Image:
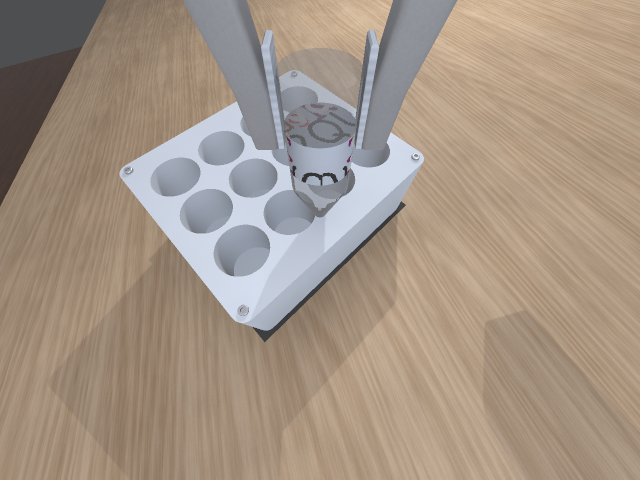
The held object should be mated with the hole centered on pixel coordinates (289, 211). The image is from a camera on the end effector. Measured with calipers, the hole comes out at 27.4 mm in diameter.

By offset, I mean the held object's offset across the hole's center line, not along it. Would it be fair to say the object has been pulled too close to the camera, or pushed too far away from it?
pulled

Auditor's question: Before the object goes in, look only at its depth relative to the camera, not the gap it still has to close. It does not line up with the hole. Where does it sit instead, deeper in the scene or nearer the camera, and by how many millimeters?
Nearer the camera, 2.6 mm

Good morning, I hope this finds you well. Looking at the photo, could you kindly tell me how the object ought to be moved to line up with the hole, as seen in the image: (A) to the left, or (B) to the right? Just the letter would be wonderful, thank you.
A

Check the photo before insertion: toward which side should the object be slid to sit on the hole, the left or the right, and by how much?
The left, 15.7 mm

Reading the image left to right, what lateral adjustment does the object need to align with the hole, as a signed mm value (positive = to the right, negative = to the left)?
-15.7 mm

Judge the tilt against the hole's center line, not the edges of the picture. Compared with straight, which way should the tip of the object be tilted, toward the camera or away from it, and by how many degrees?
Away from the camera, 6°
